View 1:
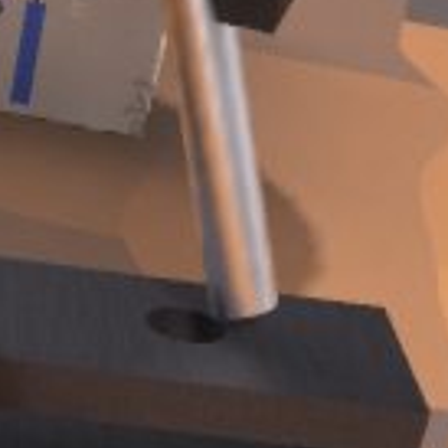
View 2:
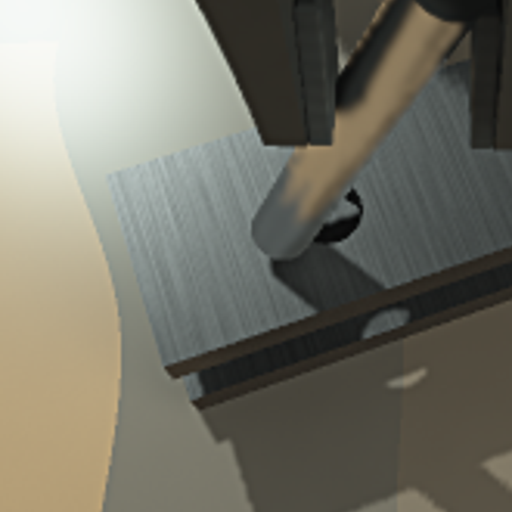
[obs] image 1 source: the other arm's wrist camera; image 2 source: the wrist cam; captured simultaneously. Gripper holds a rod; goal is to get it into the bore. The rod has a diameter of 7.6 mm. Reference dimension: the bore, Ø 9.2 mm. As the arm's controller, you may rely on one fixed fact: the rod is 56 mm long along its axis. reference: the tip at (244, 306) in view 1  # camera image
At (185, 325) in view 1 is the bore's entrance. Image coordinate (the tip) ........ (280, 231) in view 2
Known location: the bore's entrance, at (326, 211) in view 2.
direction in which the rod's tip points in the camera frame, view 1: [0.23, 0.88, 0.42]
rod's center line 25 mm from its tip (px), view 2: (339, 144)

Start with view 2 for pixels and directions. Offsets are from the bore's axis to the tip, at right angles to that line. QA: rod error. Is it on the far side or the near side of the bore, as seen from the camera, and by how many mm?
Near side, 2.2 mm

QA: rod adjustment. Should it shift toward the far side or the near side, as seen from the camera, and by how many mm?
Far side, 2.2 mm
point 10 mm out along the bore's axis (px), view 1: (204, 242)

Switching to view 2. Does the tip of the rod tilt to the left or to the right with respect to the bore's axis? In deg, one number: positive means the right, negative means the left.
-21

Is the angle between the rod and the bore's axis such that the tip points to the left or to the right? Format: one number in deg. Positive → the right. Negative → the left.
-21

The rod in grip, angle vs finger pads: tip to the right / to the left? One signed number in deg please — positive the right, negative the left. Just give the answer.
-21
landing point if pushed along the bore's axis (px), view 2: (283, 238)
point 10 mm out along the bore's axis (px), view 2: (319, 177)
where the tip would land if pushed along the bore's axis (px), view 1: (239, 325)

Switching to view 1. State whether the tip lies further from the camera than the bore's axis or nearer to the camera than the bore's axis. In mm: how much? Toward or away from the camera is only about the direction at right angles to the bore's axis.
3.0 mm further

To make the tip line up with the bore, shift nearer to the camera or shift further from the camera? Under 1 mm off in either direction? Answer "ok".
nearer
